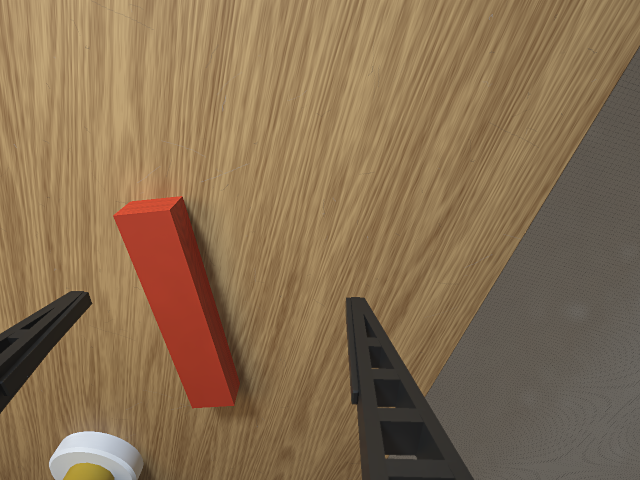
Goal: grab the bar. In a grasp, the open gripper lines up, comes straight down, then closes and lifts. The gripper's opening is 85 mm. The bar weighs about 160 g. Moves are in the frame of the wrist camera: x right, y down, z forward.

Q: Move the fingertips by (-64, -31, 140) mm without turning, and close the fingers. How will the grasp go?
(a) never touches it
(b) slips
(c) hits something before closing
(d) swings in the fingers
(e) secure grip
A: e
